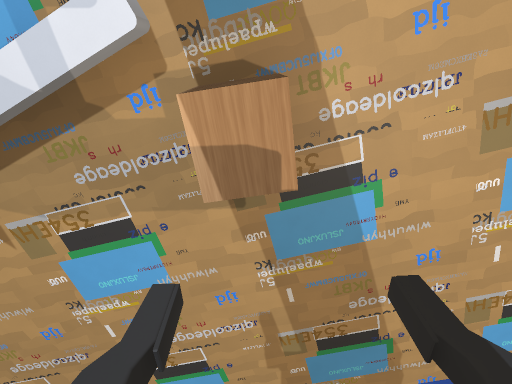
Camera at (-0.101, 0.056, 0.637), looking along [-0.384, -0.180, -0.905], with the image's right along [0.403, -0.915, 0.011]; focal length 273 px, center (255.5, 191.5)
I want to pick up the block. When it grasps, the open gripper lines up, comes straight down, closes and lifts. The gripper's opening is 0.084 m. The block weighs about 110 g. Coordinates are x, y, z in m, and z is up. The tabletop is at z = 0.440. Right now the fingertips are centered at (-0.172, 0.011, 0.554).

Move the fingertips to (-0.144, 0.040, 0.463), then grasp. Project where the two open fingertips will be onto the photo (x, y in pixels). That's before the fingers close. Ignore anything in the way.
(185, 143) and (314, 139)

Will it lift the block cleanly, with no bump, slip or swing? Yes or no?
Yes

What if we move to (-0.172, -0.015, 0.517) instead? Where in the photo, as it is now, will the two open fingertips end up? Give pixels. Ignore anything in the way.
(243, 255) and (397, 249)

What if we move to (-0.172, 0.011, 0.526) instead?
(195, 249) and (364, 243)
